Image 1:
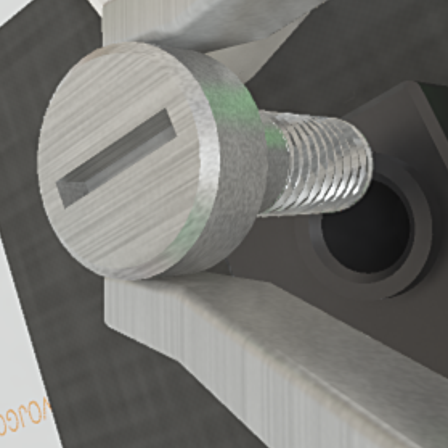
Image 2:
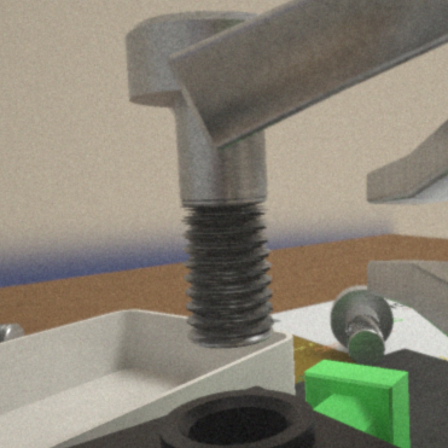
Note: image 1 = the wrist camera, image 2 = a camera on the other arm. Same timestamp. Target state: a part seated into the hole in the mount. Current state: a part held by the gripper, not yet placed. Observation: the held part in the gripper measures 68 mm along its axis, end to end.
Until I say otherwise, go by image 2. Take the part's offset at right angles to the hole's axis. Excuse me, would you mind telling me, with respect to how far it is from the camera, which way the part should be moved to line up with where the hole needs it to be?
Nearer the camera

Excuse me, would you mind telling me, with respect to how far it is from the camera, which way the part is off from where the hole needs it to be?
Too far from the camera

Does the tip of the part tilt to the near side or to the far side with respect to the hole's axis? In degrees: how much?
0 deg

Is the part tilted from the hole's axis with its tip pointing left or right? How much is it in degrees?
0 deg
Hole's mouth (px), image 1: [359, 226]
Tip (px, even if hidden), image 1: [330, 165]
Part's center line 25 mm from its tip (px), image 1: [262, 163]
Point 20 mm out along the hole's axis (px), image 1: [311, 229]
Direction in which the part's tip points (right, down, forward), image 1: [0.72, 0.03, 0.69]
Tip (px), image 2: [231, 336]
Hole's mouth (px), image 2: [238, 417]
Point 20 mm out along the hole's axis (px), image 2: [233, 323]
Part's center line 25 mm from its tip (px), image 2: [225, 227]
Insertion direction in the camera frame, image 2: [0.04, 1.00, 0.08]
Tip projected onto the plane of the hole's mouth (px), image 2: [234, 394]
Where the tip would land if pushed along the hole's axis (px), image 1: [362, 165]
